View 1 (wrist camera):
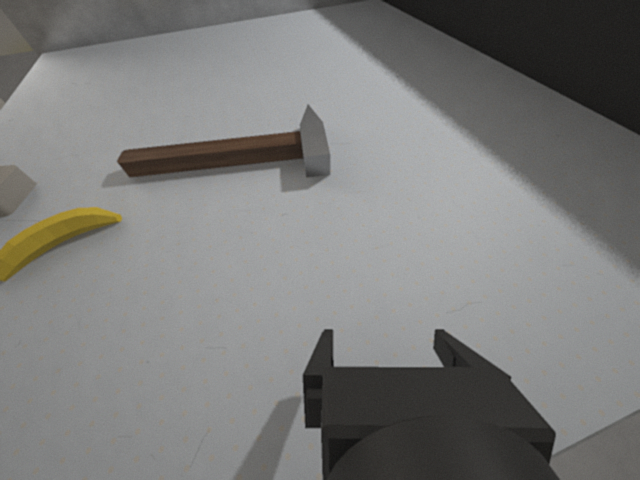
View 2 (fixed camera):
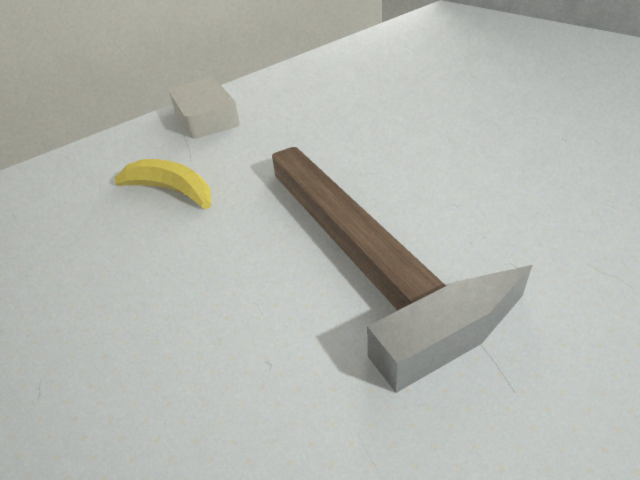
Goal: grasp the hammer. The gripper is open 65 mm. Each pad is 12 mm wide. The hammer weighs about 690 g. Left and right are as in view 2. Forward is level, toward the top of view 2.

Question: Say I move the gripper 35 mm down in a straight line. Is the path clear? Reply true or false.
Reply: false
